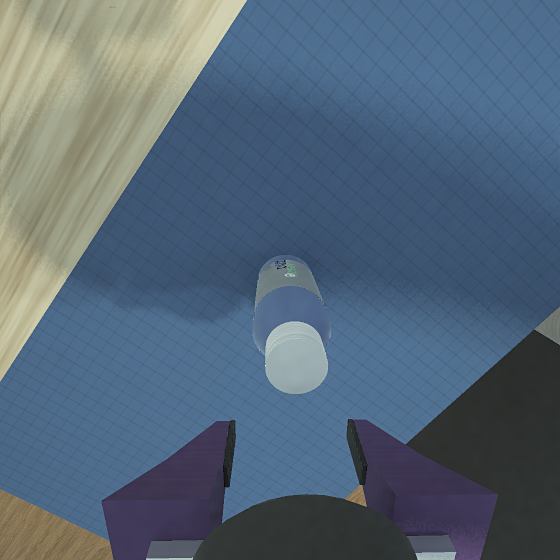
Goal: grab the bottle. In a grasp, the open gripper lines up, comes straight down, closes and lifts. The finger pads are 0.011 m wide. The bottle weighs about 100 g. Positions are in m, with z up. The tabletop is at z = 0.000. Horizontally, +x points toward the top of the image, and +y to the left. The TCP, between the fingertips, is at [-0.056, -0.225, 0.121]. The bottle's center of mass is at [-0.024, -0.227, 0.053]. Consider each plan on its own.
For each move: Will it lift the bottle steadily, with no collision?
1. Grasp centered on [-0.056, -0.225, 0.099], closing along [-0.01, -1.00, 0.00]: No.
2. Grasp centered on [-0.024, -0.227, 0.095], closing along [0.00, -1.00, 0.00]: Yes.
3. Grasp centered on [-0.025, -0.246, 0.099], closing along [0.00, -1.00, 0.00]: No.
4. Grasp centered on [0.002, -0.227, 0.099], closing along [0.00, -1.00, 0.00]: No.
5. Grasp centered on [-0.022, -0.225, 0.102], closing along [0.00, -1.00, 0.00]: Yes.
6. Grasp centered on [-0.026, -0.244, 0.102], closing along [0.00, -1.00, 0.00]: No.
